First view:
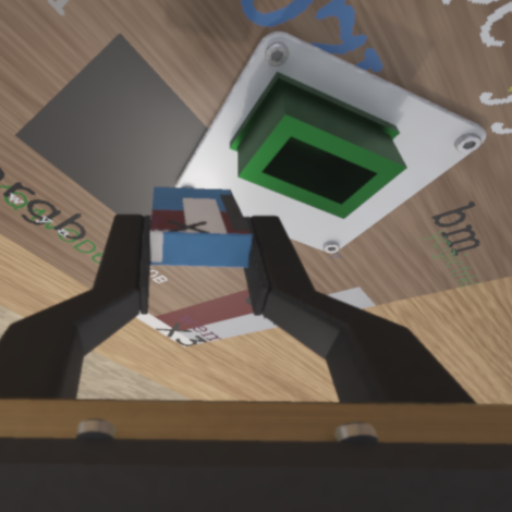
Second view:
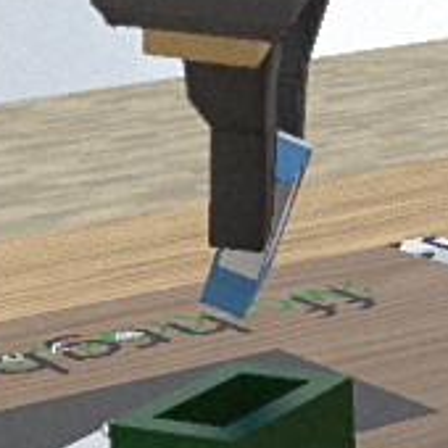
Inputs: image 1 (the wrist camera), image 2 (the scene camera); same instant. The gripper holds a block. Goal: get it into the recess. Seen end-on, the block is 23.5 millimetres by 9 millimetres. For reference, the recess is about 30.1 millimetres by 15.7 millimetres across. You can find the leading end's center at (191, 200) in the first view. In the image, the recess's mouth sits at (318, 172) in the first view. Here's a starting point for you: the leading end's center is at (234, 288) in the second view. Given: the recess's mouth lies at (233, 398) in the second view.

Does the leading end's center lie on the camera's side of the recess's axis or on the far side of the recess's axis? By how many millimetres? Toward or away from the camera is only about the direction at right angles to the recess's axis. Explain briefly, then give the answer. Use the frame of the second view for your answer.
The second view: leading end at (234, 288), recess at (233, 398)
The first view: leading end at (191, 200), recess at (318, 172)
Let g be the gap along the axis, d the offset away from the second view's camera, and s the offset to the right in the second view
s ≈ 1.6 mm
In the second view it looks 21.5 mm out along the axis: 0.96 g + 0.29 d = 21.5
In the first view it looks -37.0 mm across the axis (right is positive): -0.97 d + 0.23 s = -37.0
Solving: g = 10.8 mm, d = 38.5 mm
Final answer: far side, 38.5 mm
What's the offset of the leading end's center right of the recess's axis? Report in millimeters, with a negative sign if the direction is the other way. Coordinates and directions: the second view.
1.6
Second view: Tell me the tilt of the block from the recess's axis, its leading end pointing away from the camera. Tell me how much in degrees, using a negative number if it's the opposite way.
13
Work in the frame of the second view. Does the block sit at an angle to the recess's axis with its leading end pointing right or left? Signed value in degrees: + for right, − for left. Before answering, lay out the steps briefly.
Leading end at (234, 288)
20 mm back along its center line: (265, 198)
If it were straight, that would be at (227, 187)
The difference has a component of 37.2 px right
At about 5.21 px/mm, that's 37.2 / 5.21 = 7.1 mm
Its tail end leans asin(7.1 / 20) = 21° that way, so its leading end points left
Final answer: -21
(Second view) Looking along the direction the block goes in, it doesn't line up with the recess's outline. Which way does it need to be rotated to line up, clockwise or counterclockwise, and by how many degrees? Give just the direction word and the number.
clockwise 21
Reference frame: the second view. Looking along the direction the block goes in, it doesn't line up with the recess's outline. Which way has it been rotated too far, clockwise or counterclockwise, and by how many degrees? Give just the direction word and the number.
counterclockwise 21
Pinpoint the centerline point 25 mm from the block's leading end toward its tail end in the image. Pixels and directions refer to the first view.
(198, 241)
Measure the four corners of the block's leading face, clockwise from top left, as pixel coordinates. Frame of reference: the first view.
(155, 187), (228, 189), (226, 213), (154, 211)
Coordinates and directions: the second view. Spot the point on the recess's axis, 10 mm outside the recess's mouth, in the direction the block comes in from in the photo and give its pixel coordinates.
(229, 345)
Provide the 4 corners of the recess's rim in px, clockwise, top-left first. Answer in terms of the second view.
(149, 417), (241, 371), (312, 380), (223, 428)
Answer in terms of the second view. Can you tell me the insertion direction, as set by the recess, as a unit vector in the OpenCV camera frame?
[0.05, 0.93, 0.37]
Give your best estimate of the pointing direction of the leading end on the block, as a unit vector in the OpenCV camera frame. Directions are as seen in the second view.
[-0.33, 0.79, 0.52]
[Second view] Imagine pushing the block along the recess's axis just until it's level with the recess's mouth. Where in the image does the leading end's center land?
(237, 341)
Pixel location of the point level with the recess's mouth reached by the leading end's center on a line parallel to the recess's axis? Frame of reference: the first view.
(193, 177)
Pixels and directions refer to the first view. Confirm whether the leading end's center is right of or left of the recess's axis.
left
